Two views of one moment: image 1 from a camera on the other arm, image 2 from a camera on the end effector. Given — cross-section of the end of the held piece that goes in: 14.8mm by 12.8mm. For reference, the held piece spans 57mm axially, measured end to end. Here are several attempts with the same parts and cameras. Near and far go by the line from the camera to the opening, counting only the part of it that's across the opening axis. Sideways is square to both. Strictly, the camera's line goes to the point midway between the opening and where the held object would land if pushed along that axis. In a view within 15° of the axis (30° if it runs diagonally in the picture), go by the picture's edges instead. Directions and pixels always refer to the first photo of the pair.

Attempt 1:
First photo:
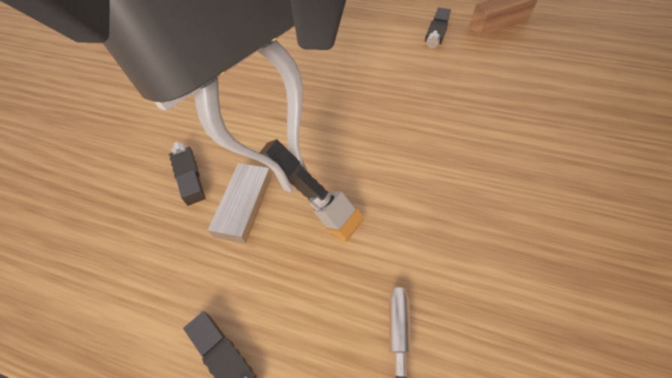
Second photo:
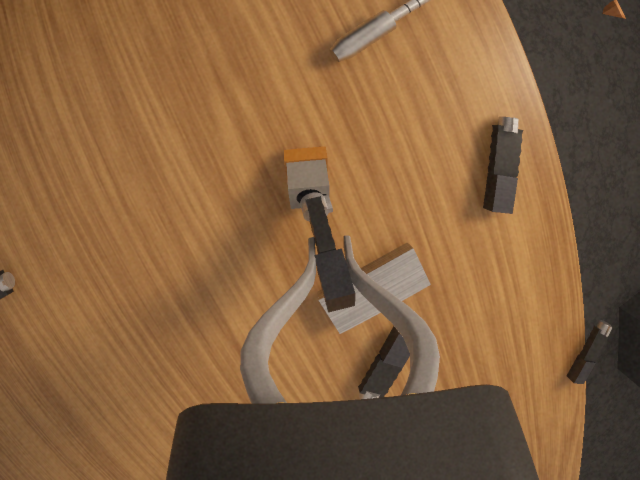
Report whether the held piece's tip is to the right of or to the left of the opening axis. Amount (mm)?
Left, 2 mm
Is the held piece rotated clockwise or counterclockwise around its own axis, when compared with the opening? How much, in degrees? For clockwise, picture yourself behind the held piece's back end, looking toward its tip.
Counterclockwise, 3°
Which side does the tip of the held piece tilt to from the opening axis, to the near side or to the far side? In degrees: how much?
Far side, 3°
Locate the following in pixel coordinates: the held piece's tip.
(324, 201)

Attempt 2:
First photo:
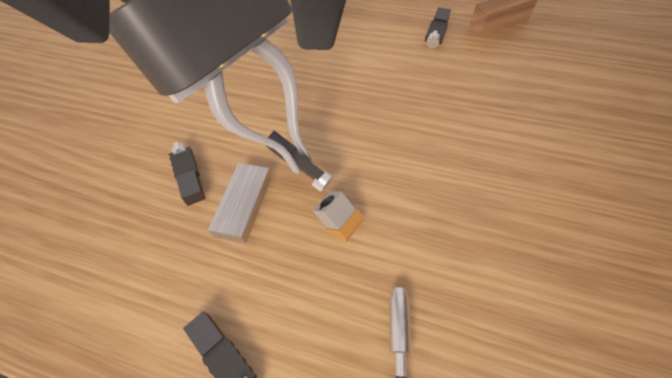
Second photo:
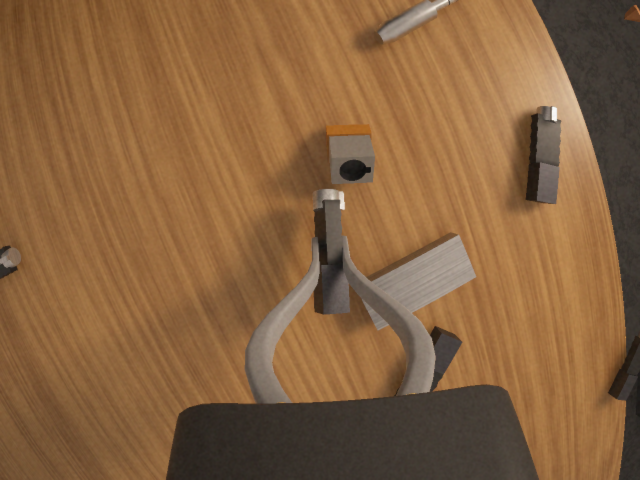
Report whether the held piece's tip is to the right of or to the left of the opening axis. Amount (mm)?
Right, 9 mm
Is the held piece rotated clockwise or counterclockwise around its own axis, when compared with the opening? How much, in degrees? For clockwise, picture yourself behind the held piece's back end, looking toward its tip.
Clockwise, 17°
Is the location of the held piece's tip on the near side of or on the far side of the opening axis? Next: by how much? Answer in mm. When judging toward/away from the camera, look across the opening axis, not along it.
Far side, 13 mm
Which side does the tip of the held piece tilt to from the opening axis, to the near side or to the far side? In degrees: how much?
Near side, 32°
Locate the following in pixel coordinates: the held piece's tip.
(328, 183)

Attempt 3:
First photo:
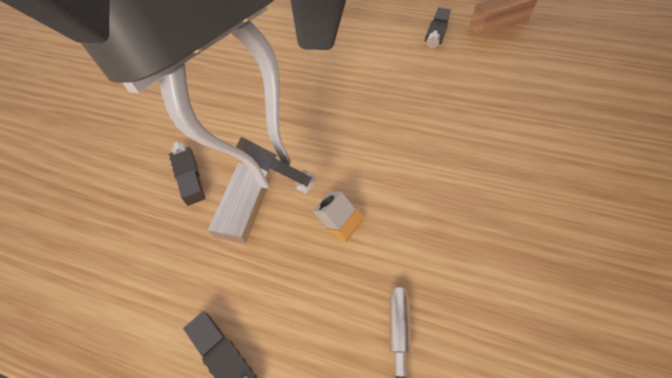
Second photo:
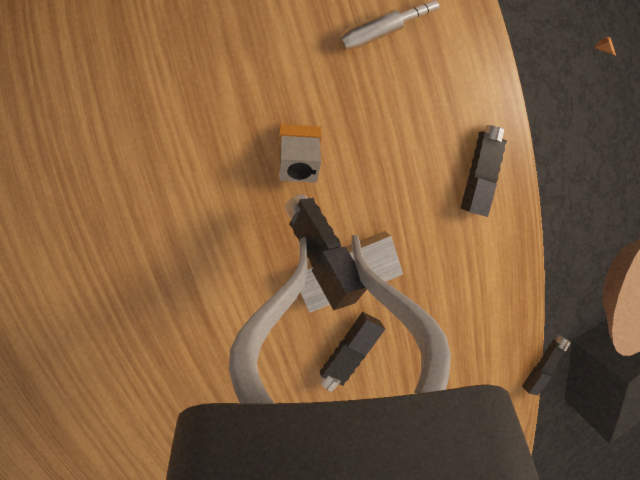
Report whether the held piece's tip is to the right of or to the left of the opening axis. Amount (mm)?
Left, 1 mm
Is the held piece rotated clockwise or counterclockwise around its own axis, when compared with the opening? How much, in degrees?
Clockwise, 14°
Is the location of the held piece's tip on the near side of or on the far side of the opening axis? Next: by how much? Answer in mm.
Far side, 5 mm
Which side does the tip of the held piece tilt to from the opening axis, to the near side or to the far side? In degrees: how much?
Far side, 12°
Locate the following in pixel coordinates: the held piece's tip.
(310, 182)

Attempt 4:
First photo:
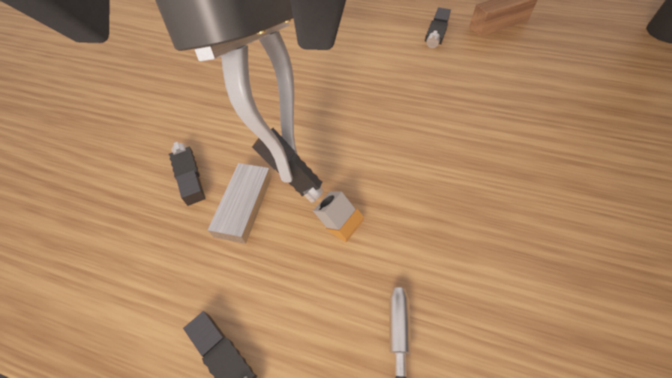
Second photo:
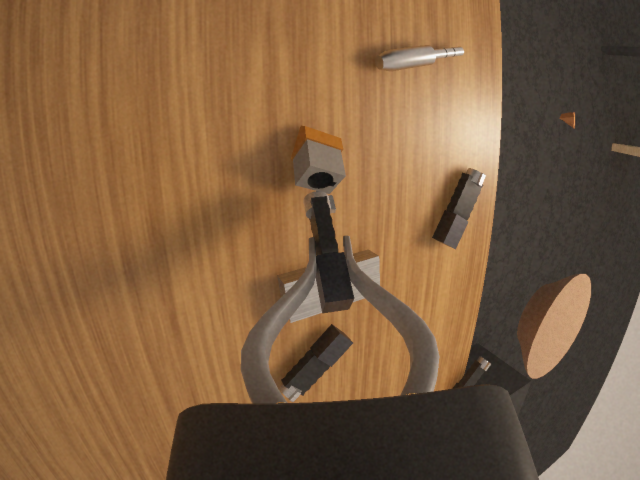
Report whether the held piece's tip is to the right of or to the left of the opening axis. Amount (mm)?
Left, 2 mm
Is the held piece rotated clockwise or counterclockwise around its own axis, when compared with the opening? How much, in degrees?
Counterclockwise, 25°
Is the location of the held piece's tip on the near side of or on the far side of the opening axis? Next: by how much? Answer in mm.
Far side, 6 mm
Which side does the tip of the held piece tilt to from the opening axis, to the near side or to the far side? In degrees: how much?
Far side, 2°
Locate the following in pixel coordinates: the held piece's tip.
(317, 194)

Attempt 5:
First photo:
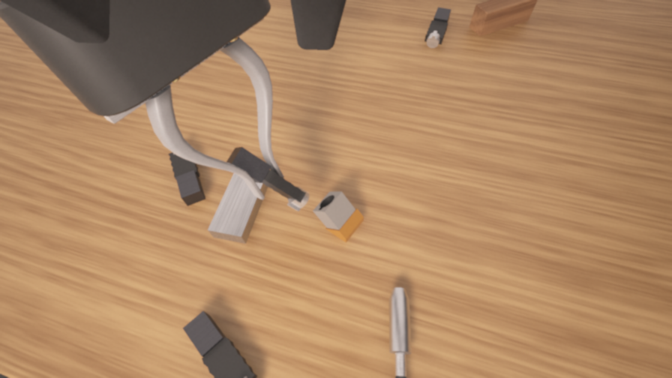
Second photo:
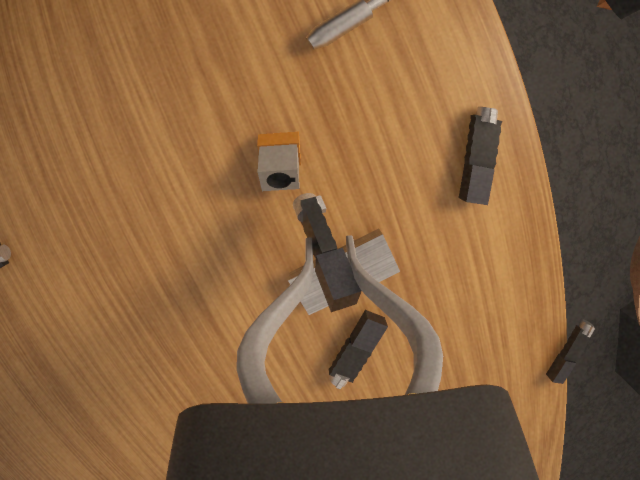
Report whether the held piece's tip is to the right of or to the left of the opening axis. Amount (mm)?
Left, 12 mm
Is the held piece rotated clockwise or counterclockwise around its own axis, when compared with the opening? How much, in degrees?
Clockwise, 4°
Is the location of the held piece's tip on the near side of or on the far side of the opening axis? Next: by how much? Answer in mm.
Near side, 4 mm
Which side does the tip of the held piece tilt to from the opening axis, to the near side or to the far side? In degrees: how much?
Far side, 6°
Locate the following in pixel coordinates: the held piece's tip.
(303, 200)

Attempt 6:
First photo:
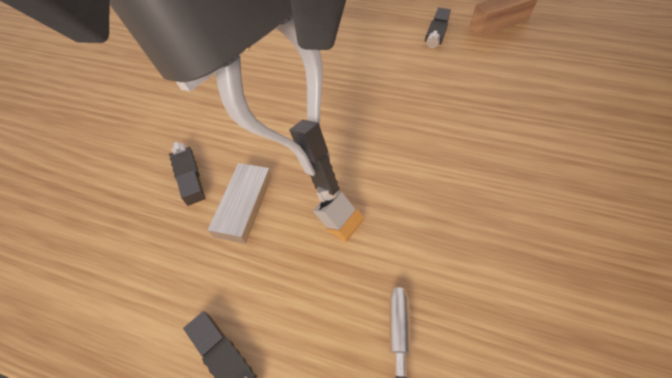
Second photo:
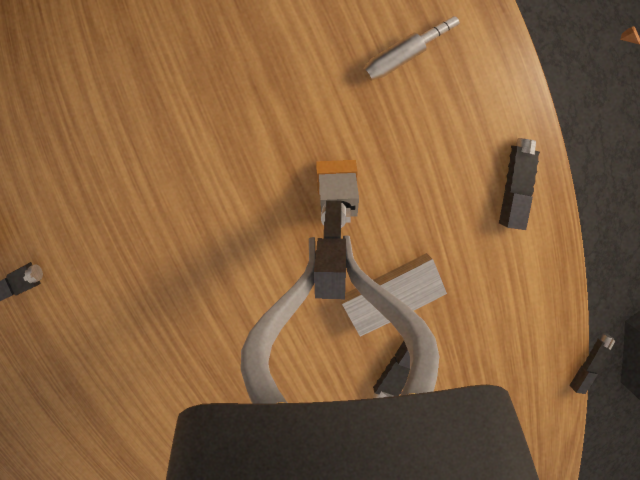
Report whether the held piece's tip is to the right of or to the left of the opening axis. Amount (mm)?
Right, 4 mm
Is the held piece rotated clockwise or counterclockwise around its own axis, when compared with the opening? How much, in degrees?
0°
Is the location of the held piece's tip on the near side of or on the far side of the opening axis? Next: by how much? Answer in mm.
Near side, 2 mm
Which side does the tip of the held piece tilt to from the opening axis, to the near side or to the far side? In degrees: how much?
Far side, 17°
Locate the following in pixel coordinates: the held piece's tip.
(329, 194)
